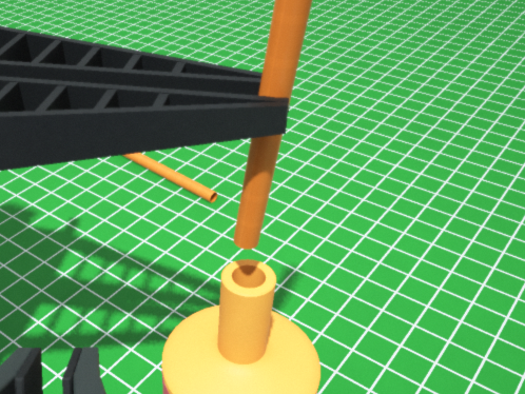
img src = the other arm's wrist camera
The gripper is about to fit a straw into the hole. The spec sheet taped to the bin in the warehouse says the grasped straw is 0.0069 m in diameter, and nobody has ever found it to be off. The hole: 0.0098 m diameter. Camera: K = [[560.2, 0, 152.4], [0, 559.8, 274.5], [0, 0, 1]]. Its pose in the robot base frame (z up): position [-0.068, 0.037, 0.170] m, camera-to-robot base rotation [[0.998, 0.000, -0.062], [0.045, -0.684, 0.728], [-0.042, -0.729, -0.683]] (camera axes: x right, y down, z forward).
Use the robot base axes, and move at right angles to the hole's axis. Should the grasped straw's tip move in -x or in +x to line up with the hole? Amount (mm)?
+x, 1.7 mm
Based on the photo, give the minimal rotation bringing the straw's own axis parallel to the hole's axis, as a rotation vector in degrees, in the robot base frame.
[-4, -4, 0]
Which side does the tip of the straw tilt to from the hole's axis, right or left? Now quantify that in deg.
Left, 4°
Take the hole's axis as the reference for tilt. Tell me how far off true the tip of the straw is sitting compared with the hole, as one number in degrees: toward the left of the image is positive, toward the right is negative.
4°
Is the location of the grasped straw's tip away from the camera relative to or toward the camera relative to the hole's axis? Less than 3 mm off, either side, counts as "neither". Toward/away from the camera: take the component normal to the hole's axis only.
neither
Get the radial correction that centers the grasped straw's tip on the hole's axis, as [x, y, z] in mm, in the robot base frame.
[1.7, -0.3, 0.0]
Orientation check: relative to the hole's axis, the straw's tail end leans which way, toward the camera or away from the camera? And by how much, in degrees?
Toward, 4°
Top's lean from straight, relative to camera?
4° toward the camera.
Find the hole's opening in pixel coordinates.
x=248, y=276
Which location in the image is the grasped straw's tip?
x=246, y=240
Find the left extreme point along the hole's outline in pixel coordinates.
x=231, y=274
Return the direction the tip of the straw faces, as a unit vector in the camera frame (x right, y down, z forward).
[-0.02, 0.68, 0.74]
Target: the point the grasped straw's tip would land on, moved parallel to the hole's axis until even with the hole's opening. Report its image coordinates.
x=242, y=275
